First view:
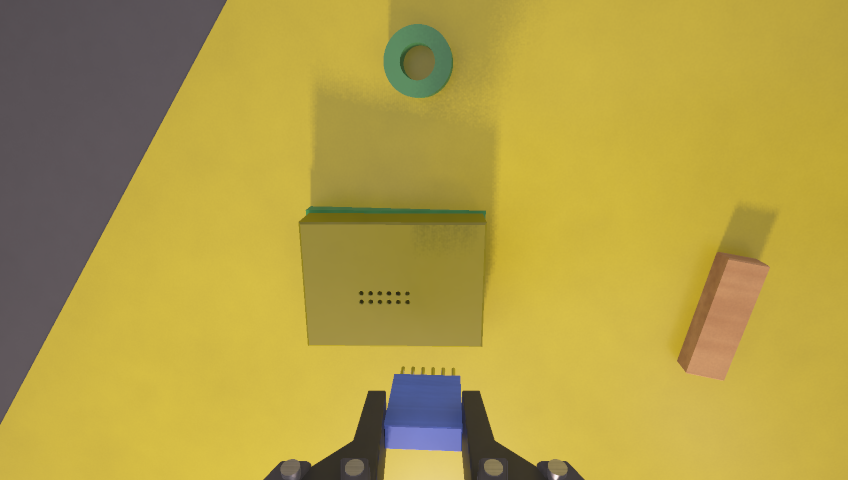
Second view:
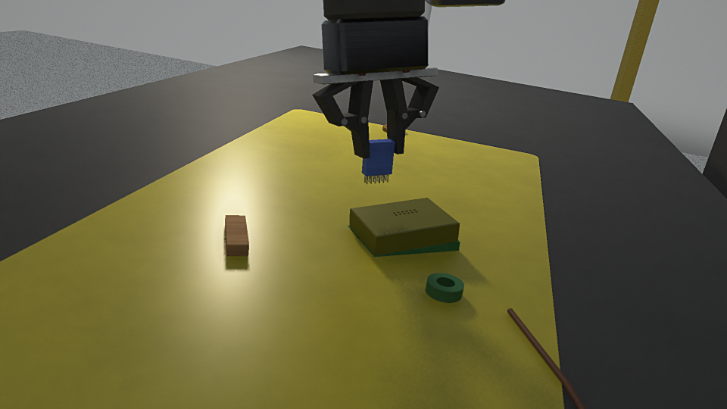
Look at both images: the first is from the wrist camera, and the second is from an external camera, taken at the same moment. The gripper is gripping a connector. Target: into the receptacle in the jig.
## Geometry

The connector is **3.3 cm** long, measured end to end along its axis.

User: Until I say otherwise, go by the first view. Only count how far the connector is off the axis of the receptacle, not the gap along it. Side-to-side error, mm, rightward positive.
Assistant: 19.0 mm
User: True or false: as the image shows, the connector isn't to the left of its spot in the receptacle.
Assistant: True
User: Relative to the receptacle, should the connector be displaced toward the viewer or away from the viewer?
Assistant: Toward the viewer
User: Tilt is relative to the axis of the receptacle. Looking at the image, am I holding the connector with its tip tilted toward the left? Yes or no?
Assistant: No
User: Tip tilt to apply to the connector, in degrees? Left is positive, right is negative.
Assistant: +2°
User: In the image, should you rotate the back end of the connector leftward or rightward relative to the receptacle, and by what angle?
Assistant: Rightward, 2°
